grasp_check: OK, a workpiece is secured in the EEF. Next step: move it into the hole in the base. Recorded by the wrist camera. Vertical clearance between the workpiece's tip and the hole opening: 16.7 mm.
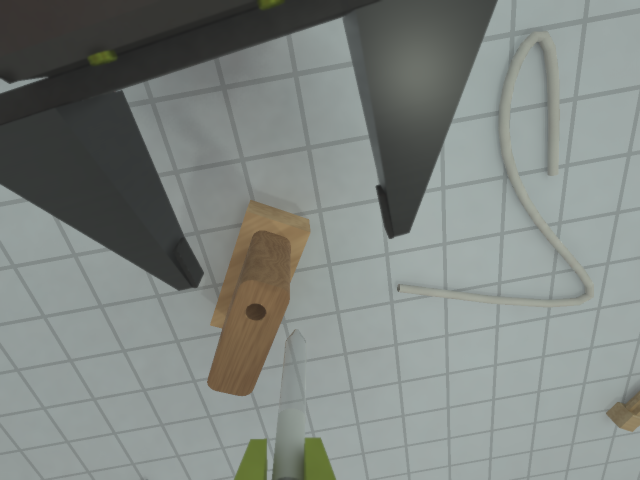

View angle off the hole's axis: 35.8°

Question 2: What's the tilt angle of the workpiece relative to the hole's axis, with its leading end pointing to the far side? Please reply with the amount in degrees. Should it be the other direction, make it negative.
-2.8
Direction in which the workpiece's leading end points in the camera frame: [-0.02, -0.45, 0.90]

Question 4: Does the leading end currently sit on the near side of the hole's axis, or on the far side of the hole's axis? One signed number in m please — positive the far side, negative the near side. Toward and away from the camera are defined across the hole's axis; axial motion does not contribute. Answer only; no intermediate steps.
-0.005
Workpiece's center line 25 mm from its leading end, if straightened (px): [297, 379]
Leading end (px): [296, 330]

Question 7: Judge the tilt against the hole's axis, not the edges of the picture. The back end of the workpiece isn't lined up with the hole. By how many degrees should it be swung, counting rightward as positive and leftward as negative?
+2.5°

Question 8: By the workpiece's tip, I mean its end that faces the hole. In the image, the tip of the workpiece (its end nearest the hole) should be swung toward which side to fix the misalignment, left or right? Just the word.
left
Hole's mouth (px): [255, 312]
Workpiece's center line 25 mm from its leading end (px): [293, 382]
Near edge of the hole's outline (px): [256, 304]
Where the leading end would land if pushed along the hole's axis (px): [296, 306]
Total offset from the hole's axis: 0.018 m
